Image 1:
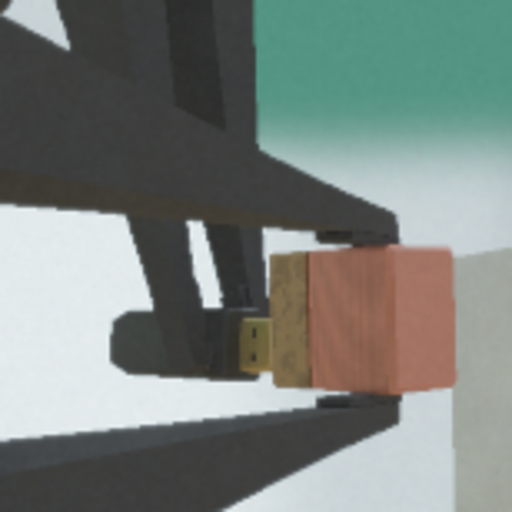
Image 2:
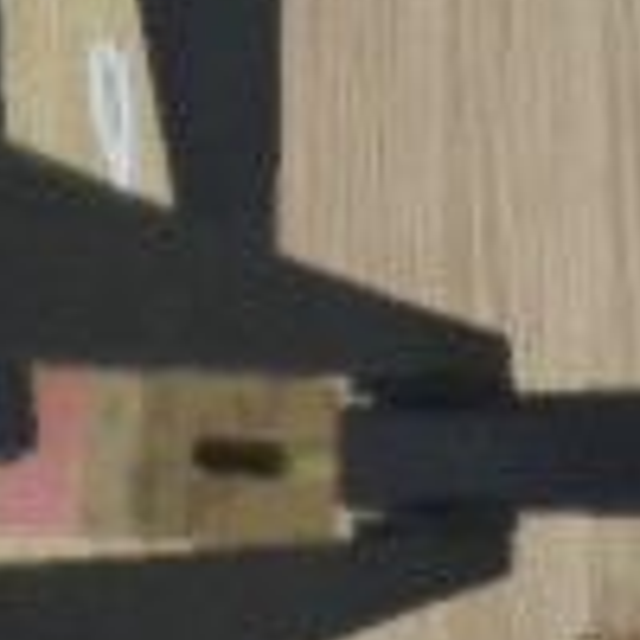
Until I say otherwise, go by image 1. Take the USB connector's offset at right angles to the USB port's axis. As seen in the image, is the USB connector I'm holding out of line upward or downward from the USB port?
downward
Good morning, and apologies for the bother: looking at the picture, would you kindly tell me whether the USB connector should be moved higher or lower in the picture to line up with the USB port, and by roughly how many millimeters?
Higher, by 4 mm
